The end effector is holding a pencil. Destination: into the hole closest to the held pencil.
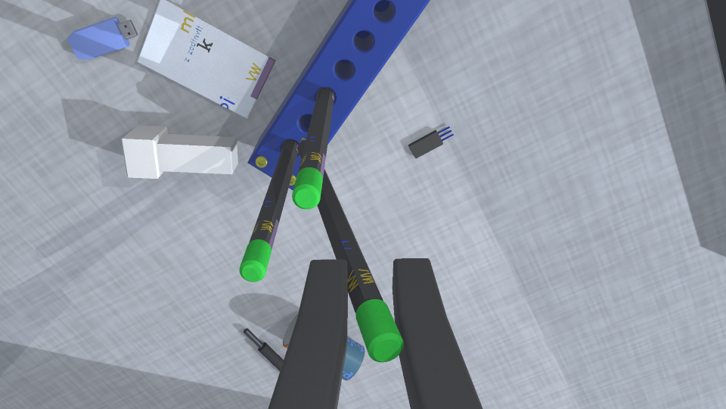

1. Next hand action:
Swing the pencil's back end 12° left and 4° away from the camera, pivoting on its leading end. Shift the pencil 2.5 mm toward the camera. Then slide it straight in.
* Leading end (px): (302, 138)
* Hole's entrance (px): (307, 123)
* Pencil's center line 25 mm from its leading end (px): (310, 157)
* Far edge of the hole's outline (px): (305, 132)
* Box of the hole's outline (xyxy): [298, 114, 317, 132]
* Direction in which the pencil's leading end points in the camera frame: [-0.23, -0.43, 0.87]
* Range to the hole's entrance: 26.4 cm
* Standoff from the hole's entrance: 15.7 mm
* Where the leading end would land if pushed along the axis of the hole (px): (305, 128)
